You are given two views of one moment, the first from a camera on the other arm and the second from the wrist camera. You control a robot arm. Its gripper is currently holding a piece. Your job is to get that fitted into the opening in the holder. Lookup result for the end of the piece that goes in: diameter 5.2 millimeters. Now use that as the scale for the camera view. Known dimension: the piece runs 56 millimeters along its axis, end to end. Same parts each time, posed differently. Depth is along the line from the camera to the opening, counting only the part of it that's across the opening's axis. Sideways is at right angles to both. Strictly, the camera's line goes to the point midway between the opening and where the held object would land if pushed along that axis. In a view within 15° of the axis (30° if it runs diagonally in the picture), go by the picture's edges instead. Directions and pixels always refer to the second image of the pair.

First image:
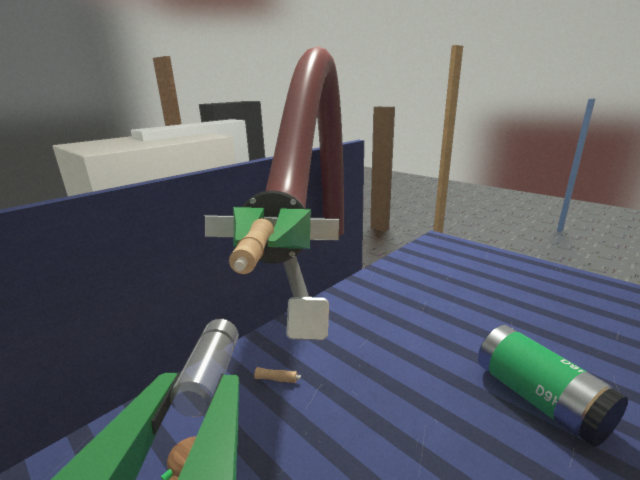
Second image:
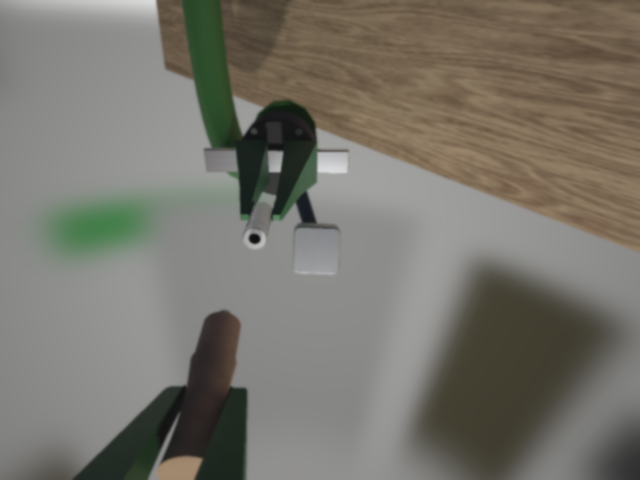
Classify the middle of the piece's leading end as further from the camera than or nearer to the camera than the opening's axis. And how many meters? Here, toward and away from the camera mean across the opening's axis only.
further, 0.0052 m
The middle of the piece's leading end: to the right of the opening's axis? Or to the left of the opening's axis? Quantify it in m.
left, 0.0027 m

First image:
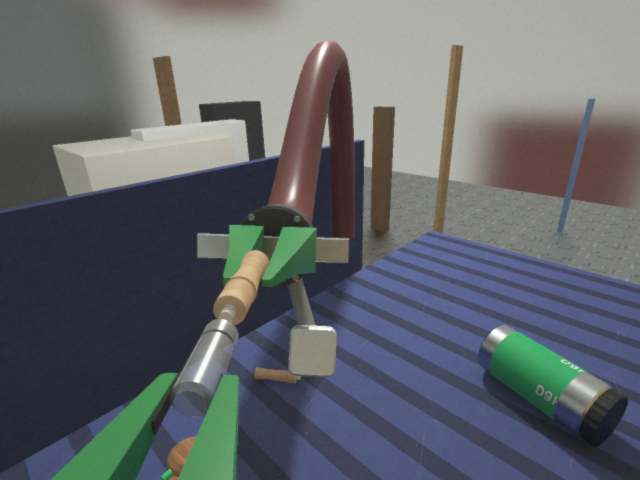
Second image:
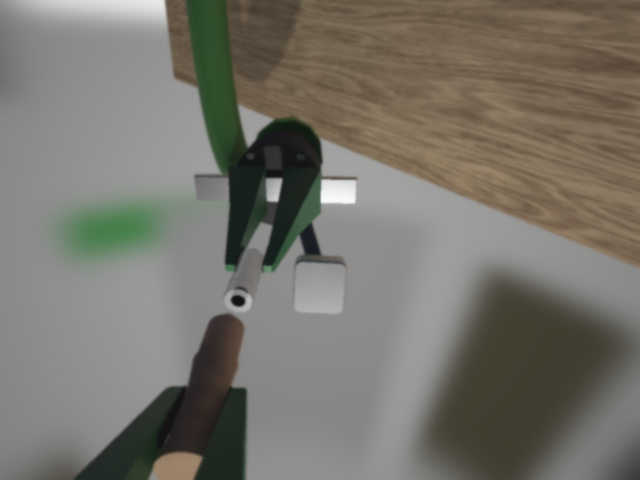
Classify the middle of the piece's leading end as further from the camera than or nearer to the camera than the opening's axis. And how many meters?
further, 0.0005 m
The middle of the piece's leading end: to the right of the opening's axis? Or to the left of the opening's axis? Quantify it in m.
left, 0.0010 m
